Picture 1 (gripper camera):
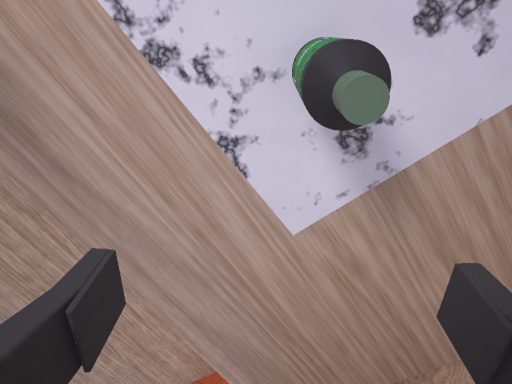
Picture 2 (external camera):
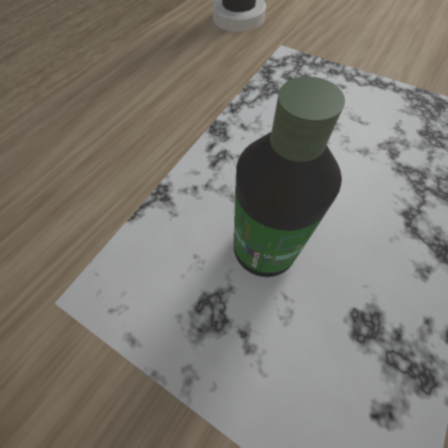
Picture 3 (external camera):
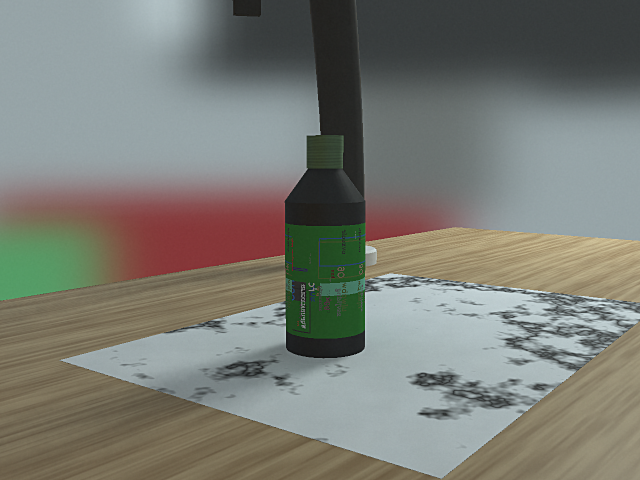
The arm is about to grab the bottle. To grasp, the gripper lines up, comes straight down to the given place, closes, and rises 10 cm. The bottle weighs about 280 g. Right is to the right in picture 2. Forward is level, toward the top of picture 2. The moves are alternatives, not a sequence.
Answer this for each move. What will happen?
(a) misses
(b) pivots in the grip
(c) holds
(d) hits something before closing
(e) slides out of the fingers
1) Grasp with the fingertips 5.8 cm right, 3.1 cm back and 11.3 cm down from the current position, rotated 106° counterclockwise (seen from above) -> c
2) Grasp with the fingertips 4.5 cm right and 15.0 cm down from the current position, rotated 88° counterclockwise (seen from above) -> e
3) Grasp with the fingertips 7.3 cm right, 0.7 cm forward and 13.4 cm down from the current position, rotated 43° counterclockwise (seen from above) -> a
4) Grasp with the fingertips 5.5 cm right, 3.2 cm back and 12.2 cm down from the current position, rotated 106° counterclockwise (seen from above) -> c
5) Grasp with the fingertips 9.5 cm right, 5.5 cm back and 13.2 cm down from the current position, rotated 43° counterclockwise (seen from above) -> d
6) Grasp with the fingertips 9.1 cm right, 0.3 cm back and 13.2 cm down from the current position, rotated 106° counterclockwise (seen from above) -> d
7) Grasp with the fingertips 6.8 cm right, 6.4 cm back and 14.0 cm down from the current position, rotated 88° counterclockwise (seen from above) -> a
